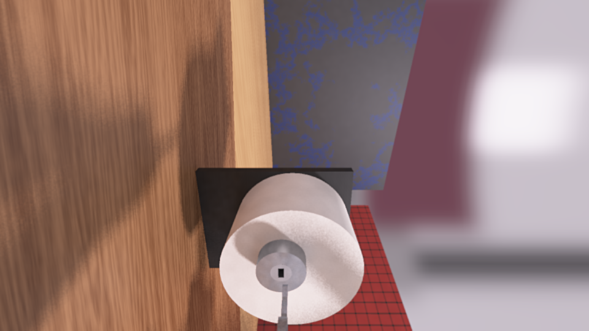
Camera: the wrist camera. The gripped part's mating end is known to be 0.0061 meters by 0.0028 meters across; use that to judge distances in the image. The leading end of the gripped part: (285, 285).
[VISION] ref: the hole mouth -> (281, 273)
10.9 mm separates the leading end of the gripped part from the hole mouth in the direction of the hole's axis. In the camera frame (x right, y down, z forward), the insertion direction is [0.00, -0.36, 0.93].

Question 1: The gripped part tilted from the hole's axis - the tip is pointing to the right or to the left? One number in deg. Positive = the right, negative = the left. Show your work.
Tip at (285, 285)
20 mm back along its center line: (283, 321)
If it were straight, that would be at (283, 321)
The difference has a component of 0.2 px to the right
At about 2.24 px/mm, that's 0.2 / 2.24 = 0.1 mm
Its back end leans asin(0.1 / 20) = 0° that way
Answer: 0
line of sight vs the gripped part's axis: 46°
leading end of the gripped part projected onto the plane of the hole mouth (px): (286, 270)
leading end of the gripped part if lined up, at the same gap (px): (279, 288)
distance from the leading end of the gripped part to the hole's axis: 3.4 mm
